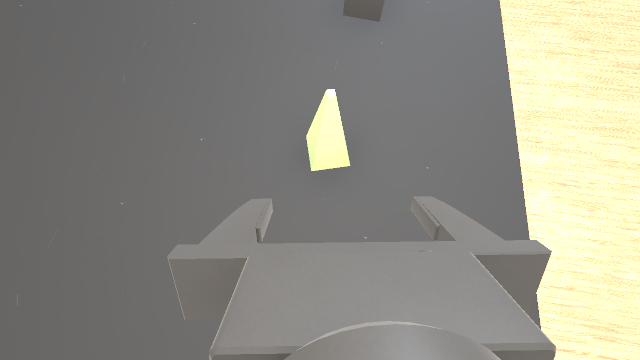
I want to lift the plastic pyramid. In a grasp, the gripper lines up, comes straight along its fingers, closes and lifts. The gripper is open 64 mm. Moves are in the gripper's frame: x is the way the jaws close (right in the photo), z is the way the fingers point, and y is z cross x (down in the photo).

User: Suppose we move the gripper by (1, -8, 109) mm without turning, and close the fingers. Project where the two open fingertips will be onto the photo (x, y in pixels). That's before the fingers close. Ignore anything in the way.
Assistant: (294, 138) and (369, 137)

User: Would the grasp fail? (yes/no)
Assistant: no

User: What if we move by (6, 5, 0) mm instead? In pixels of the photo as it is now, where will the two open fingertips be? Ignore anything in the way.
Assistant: (285, 213) and (421, 211)

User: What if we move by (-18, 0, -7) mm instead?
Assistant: (229, 212) and (376, 210)
